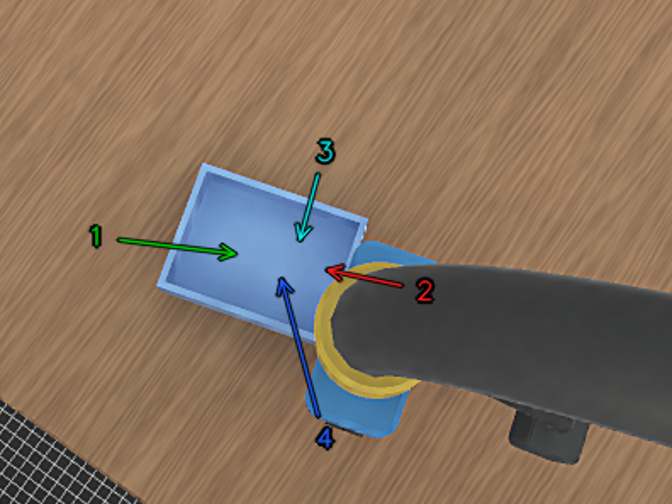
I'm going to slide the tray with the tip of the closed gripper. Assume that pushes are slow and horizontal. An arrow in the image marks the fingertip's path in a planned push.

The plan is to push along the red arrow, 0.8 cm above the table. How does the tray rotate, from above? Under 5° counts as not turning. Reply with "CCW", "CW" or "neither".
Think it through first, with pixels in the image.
The push goes from [401, 285] to [328, 270].
In the image, it goes mostly left.
The center of mass is at [264, 257].
The push's line passes through the center of mass.
Pushing left, through the center of mass, slides it with almost no turn.
Answer: neither
